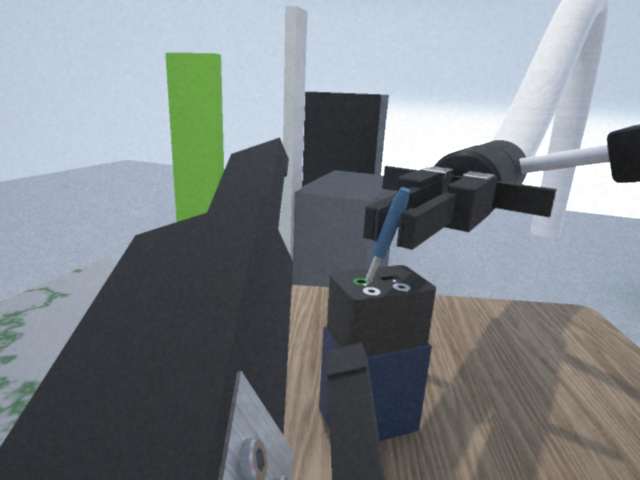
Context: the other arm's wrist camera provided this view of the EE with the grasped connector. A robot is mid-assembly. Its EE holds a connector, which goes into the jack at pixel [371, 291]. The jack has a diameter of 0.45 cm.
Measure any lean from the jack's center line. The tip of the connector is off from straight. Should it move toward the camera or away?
toward
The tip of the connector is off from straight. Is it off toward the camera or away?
away
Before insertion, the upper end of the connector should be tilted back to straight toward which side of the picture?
Left
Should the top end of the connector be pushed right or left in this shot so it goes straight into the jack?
Left.
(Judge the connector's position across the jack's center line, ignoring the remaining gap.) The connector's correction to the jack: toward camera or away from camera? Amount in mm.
Away from camera, 6.1 mm.
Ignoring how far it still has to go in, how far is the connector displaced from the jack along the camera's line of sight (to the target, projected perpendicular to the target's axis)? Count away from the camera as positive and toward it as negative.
-6.1 mm
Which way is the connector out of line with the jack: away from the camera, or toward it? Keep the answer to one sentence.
It is out of line toward the camera.
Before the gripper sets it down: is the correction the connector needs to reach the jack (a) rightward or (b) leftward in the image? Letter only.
a
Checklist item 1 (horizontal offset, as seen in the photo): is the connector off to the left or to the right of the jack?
Left
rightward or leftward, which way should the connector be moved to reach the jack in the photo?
rightward
